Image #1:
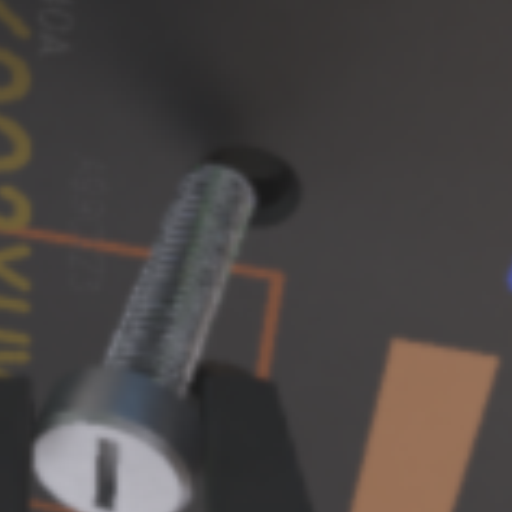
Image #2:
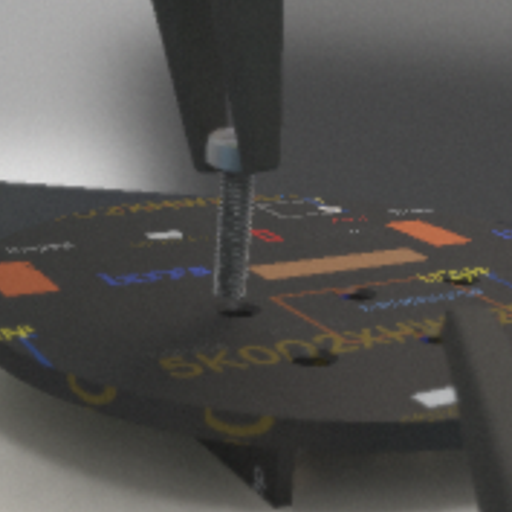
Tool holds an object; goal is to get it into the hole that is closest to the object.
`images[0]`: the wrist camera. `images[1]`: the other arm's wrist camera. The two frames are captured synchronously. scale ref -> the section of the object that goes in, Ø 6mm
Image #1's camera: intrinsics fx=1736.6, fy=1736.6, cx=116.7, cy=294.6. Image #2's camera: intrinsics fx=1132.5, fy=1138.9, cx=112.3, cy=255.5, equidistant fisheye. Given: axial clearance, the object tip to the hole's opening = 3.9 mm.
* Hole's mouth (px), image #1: (246,188)
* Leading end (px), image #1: (217,191)
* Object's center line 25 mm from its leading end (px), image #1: (123,432)
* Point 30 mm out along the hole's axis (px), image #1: (181,485)
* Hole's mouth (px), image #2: (236,309)
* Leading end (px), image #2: (229,293)
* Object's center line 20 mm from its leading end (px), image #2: (237,186)
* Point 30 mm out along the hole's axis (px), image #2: (243,145)
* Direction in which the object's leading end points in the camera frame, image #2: [-0.04, 0.93, 0.36]
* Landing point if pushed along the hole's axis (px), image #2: (228,314)
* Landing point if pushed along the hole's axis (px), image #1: (225,158)

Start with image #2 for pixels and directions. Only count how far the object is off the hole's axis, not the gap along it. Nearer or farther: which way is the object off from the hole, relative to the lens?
Nearer

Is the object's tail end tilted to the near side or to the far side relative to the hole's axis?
Near side

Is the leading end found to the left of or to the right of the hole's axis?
Left

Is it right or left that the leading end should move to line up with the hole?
Right

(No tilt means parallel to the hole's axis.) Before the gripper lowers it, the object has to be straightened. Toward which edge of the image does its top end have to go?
Left

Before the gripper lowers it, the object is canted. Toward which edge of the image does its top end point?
Right

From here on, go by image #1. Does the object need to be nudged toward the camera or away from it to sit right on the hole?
Away from it

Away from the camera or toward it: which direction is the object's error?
Toward the camera.

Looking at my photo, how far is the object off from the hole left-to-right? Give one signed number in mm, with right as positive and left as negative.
-2.1 mm

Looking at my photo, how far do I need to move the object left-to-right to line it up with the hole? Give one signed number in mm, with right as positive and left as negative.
+2.1 mm
